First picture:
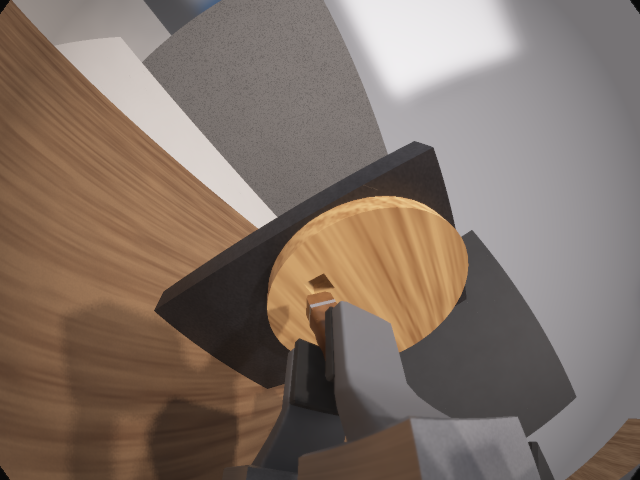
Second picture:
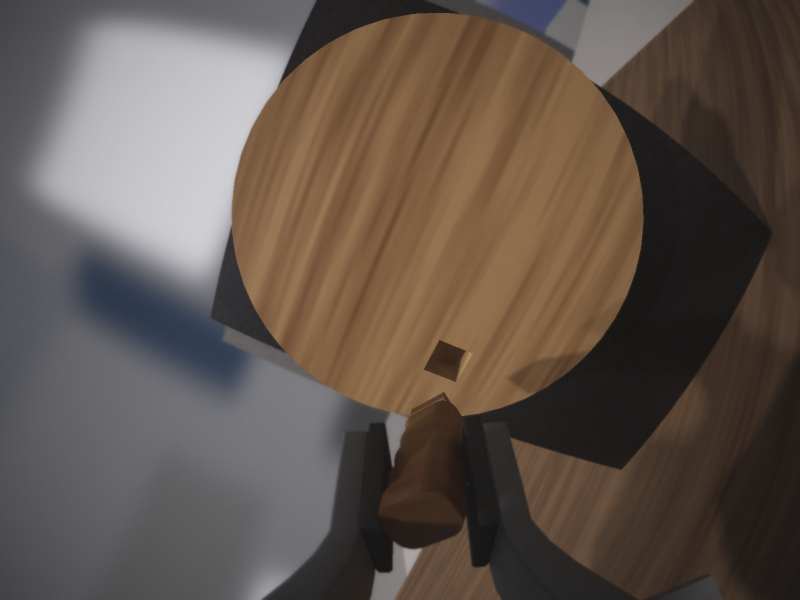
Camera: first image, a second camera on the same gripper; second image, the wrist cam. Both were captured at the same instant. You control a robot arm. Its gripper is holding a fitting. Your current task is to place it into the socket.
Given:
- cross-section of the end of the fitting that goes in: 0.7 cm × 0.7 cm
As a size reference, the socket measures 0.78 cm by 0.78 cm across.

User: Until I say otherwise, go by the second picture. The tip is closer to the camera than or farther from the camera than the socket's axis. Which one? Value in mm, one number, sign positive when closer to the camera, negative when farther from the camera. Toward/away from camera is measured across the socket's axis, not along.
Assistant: -4.4
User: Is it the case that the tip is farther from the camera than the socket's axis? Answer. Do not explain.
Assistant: yes
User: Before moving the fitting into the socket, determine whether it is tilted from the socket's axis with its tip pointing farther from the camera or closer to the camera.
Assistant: farther
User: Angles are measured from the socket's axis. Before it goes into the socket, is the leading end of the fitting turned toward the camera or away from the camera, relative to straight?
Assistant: away
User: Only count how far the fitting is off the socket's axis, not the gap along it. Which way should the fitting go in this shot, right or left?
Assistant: It should go right.
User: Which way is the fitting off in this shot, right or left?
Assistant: It's off to the left.
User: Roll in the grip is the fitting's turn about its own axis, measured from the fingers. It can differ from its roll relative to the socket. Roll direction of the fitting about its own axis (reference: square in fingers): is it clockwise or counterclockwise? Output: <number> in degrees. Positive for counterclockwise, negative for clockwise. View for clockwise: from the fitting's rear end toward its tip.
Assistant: 29
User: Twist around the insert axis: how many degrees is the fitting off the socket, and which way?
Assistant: 32°, clockwise
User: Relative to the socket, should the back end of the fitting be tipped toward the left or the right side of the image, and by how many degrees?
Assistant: Toward the right side, 4 degrees
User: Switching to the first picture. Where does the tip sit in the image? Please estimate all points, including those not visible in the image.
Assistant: (315, 299)
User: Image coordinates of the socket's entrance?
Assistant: (319, 285)
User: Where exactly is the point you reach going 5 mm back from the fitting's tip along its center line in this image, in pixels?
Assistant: (322, 312)
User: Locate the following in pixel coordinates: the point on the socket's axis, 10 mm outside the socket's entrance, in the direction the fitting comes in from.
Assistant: (323, 307)
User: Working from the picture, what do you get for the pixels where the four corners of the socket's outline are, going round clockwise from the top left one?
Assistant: (303, 283), (323, 273), (334, 287), (315, 297)
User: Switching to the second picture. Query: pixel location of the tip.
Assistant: (438, 411)
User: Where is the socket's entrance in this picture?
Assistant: (448, 361)
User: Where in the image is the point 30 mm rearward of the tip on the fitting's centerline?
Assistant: (422, 510)
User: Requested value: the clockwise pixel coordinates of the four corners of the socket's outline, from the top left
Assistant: (439, 339), (472, 353), (456, 382), (423, 369)
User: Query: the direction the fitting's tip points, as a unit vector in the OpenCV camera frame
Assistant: [0.15, -0.14, 0.98]
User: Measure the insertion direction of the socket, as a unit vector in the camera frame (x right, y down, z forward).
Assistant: [0.06, -0.36, 0.93]
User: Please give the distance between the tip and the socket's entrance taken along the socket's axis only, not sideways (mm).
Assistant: 11.0 mm
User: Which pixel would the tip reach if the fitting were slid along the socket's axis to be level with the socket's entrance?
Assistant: (436, 380)
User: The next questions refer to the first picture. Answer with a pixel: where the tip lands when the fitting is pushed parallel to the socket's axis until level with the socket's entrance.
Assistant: (311, 275)
